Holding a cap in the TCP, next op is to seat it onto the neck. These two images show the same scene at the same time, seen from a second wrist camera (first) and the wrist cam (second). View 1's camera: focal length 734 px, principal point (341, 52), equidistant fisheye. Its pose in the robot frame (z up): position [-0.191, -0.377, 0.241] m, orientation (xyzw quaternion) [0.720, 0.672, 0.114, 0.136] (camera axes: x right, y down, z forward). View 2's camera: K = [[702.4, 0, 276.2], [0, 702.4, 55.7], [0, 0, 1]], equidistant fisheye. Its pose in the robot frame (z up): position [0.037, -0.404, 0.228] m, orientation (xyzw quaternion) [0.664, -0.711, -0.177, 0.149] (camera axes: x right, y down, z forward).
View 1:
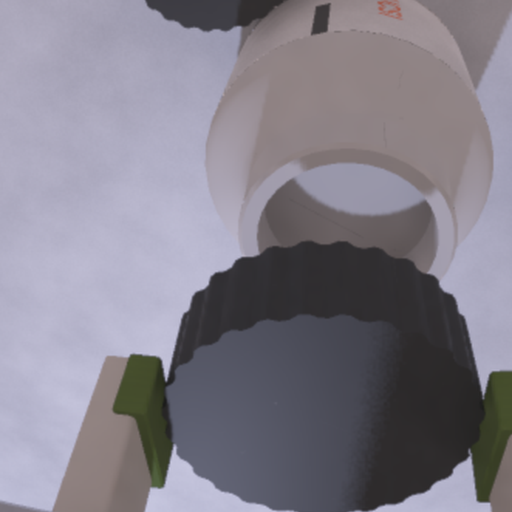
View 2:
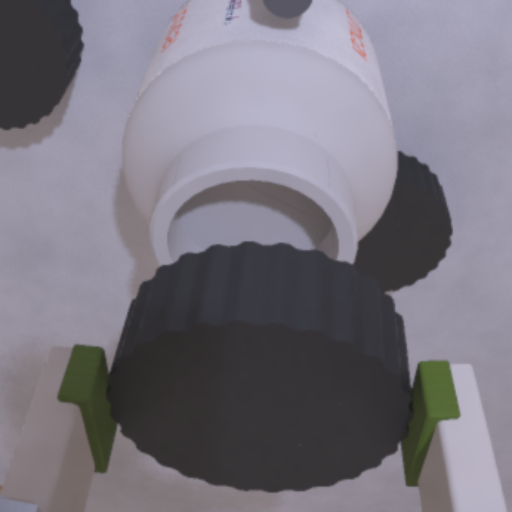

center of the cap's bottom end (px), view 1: (323, 355)
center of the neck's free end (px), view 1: (347, 242)
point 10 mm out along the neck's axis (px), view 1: (347, 266)
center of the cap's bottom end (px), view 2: (265, 344)
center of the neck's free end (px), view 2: (252, 248)
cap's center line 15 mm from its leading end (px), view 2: (260, 398)
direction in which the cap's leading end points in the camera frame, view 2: [0.06, -0.44, 0.90]
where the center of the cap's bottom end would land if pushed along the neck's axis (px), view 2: (270, 236)
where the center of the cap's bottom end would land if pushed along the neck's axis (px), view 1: (329, 255)
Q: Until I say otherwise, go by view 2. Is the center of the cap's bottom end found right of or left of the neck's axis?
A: right
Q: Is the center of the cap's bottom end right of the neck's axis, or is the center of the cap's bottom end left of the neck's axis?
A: right
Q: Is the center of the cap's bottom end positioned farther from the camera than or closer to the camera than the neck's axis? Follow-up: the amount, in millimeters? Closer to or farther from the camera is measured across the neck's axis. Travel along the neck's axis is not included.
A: 4 mm closer
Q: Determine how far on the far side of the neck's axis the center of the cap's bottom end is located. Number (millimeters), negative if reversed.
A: -4
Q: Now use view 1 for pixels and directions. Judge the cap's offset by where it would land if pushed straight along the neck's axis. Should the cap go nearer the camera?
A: Yes
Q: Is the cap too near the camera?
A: No
